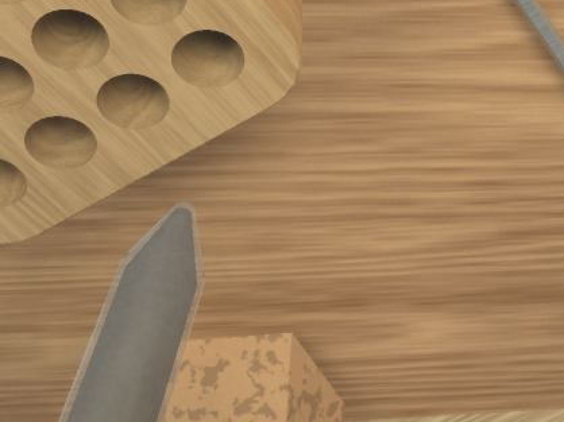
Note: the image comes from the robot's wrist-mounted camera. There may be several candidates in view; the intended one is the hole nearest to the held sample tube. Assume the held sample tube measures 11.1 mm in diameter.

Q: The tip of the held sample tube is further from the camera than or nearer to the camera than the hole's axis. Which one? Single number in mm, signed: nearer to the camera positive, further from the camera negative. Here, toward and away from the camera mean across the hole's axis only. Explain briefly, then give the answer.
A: Leading end at [184, 208], hole at [208, 59]
Gap along the axis ≈ 35.4 mm
Pushed straight in, it lands at [210, 56]
Its miss has a component of 3.2 px nearer to the camera
Scale that way ≈ 4.62 px/mm
Offset = 3.2 / 4.62 = 0.7 mm
So: +0.7
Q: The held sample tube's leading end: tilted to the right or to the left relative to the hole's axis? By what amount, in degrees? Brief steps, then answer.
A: Leading end at [184, 208]
20 mm back along its center line: [137, 348]
If it were straight, that would be at [163, 335]
The difference has a component of 24.0 px to the left
At about 8.64 px/mm, that's 24.0 / 8.64 = 2.8 mm
Its rear end leans asin(2.8 / 20) = 8° that way, so its leading end points to the right
So: Right, 8°
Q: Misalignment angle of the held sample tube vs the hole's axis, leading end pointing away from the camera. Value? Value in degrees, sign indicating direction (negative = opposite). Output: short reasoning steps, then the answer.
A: Leading end at [184, 208]
20 mm back along its center line: [137, 348]
If it were straight, that would be at [163, 335]
The difference has a component of 18.9 px further from the camera
At about 5.57 px/mm, that's 18.9 / 5.57 = 3.4 mm
Its rear end leans asin(3.4 / 20) = 10° that way, so its leading end points nearer to the camera
So: -10
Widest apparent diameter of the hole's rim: 73 px
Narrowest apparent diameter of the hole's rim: 58 px
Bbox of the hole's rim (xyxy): [171, 29, 244, 88]
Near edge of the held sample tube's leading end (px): [185, 202]
